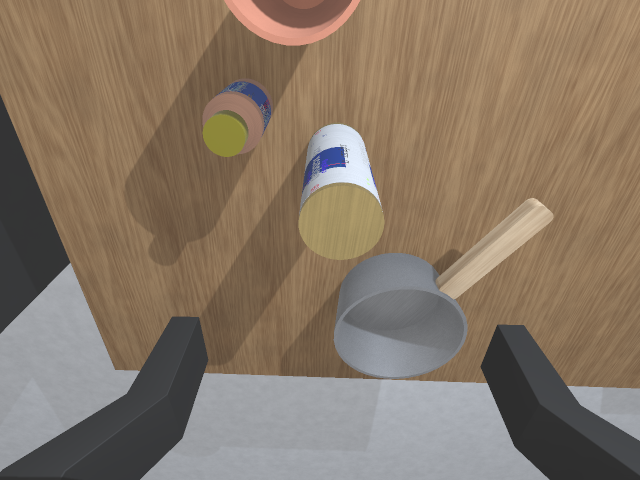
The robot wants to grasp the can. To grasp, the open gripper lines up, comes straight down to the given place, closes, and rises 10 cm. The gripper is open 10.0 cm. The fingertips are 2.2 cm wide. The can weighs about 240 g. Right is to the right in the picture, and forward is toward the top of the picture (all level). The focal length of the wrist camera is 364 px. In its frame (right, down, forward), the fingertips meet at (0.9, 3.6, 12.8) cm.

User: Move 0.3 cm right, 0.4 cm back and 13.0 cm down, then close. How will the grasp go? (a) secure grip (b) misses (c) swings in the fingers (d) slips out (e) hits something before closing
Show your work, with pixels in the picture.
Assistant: Open fingertips: (264, 190) and (417, 194)
Their height above the table: 11.0 cm
Way in: clear.
The fingers overlap it by 2.4 cm from their tips.
Width at the pads: 5.2 cm
Once gripped, the pads press on it head-on.
Weight: about 240 g
Center of mass: (338, 181), 1.1 cm horizontally from the middle of where it's gripped
The pads can hold that.
Answer: a

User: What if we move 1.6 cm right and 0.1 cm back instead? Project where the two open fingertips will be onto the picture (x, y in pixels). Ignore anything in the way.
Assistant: (250, 342) and (533, 349)

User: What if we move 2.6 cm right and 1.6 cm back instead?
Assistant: (281, 369) and (549, 375)
